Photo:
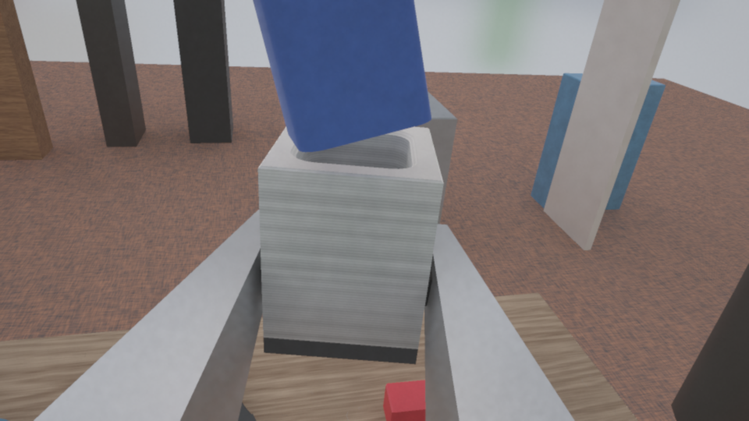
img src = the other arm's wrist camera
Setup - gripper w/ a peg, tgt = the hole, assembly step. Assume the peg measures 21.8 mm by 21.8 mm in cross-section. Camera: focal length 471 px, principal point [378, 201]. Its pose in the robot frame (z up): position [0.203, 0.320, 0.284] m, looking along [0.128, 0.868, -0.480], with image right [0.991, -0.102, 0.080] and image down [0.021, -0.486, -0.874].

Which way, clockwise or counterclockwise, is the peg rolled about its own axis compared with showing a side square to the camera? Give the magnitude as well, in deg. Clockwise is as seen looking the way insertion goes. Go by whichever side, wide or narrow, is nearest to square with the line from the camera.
Counterclockwise, 11.8°

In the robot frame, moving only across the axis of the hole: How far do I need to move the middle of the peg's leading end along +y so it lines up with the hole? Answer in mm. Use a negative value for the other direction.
16.2

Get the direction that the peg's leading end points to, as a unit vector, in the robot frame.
[0.25, -0.15, -0.96]

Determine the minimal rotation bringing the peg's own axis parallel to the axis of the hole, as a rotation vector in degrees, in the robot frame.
[6, 15, -1]

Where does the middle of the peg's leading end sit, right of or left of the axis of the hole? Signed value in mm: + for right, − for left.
-0.5

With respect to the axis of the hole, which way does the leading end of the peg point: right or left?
Right

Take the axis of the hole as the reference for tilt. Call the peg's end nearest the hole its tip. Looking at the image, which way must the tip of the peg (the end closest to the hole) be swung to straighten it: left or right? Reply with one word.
left

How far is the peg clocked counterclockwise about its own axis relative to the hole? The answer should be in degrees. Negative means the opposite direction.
18.3

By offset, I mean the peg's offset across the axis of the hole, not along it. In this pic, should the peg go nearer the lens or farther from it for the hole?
Farther

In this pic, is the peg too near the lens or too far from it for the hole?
Too near

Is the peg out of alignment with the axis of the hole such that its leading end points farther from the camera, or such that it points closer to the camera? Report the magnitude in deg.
Closer, 4.7°

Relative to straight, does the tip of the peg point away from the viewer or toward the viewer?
toward
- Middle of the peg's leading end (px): [355, 126]
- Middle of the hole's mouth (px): [356, 143]
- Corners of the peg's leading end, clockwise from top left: [285, 131], [394, 104], [439, 120], [302, 155]
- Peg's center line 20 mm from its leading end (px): [329, 1]
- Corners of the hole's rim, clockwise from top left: [310, 123], [409, 132], [414, 168], [291, 158]
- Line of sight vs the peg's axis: 78.4°
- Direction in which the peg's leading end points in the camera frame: [0.19, 0.91, 0.36]
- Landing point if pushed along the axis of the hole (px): [352, 173]
